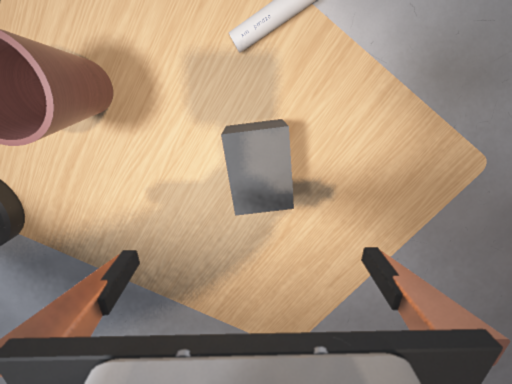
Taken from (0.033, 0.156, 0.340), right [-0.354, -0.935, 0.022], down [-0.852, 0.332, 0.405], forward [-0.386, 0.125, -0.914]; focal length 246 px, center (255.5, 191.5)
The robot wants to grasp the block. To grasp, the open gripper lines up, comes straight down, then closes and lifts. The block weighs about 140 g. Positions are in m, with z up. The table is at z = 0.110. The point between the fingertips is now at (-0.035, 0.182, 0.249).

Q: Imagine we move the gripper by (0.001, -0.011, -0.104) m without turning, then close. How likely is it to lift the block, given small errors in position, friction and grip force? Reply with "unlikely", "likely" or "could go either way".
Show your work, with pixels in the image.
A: Open fingertips: (201, 170) and (323, 170)
Their height above the table: 0.034 m
Way in: clear.
The fingers overlap it by 0.008 m from their tips.
Width at the pads: 0.052 m
Once gripped, the pads press on it about 5° from head-on.
Weight: about 140 g
Center of mass: (259, 166), 0.001 m horizontally from the middle of where it's gripped
The pads can hold that.
Answer: likely

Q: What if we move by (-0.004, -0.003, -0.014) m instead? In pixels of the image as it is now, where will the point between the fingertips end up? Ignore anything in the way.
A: (259, 241)
